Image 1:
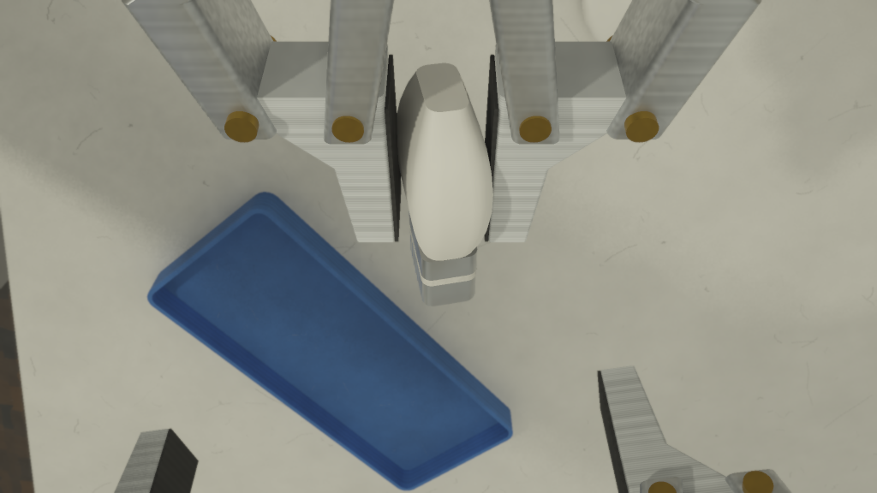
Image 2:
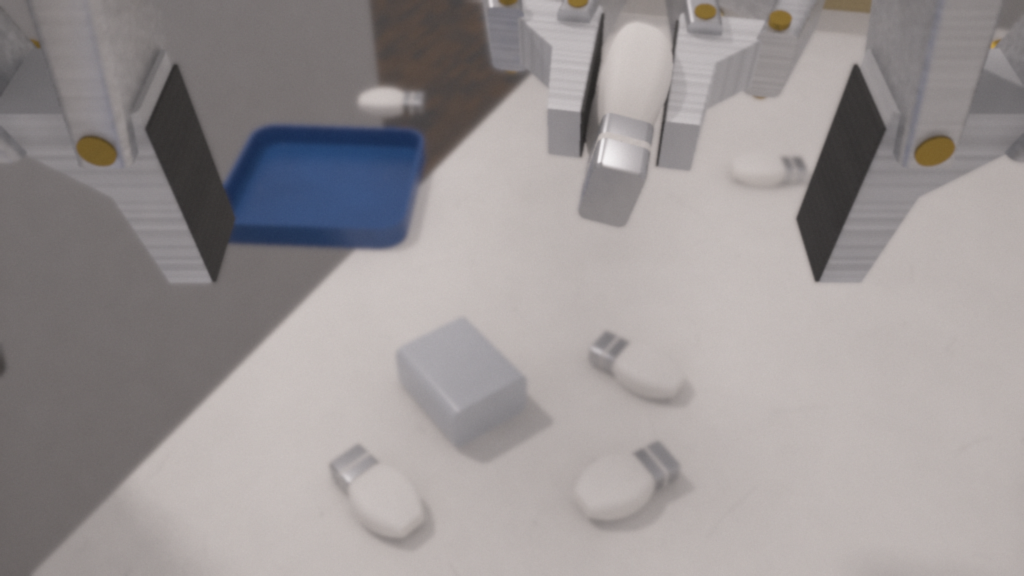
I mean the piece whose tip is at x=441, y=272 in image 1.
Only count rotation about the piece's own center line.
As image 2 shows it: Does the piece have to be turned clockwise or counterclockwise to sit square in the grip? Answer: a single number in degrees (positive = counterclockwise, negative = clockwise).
11
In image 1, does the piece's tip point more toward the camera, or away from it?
away
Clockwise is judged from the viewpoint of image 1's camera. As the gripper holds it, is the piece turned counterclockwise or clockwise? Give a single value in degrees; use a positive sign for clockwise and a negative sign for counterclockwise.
-11
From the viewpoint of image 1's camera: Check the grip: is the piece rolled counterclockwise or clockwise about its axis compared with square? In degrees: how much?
11 degrees counterclockwise
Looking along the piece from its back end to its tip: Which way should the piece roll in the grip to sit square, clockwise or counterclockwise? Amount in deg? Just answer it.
11 degrees clockwise
